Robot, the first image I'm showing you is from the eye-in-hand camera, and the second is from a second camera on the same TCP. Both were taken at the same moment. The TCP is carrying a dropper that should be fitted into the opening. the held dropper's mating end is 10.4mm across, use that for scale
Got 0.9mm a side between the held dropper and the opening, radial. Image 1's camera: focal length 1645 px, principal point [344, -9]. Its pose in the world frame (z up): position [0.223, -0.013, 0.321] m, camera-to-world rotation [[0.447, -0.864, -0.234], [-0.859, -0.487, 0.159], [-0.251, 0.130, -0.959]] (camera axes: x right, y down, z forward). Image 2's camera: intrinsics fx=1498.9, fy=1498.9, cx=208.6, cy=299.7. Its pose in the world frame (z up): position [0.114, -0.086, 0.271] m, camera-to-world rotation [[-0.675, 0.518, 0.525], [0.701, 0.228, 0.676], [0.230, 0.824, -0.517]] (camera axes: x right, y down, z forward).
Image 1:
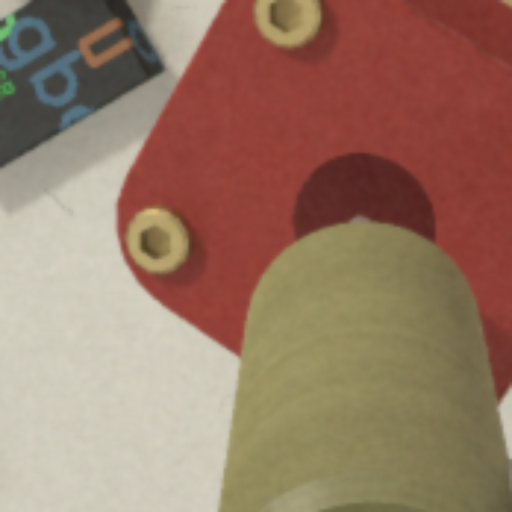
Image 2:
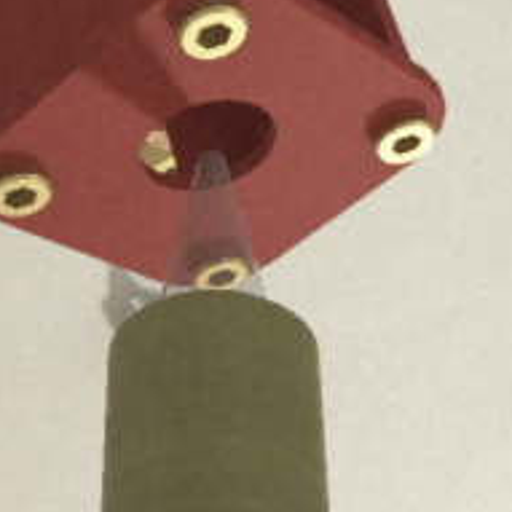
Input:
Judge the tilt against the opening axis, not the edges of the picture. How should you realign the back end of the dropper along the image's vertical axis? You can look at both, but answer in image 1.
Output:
Tilt it up

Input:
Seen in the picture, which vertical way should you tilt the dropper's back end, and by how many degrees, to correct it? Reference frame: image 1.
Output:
Up, 4°

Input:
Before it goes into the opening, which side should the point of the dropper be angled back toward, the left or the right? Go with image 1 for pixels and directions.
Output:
It should be angled back toward the right.

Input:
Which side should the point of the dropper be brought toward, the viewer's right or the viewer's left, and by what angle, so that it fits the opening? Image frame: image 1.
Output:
The viewer's right, 15°

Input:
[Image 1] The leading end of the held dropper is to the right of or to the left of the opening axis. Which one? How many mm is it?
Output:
0.0 mm
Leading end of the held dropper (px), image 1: [360, 228]
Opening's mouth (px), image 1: [363, 224]
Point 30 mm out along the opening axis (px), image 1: [252, 348]
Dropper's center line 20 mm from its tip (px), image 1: [363, 325]
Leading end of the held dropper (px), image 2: [211, 159]
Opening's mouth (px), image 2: [208, 146]
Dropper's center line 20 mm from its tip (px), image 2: [213, 343]
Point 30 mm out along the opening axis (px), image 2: [299, 452]
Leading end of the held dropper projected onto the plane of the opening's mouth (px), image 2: [208, 147]
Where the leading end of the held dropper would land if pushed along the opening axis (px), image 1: [364, 224]

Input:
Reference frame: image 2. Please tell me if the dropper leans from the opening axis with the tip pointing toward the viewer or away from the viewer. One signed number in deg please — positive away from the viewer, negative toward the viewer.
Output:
10

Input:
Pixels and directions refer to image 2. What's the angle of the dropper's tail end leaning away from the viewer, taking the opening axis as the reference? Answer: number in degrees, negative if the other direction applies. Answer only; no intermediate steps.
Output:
-10
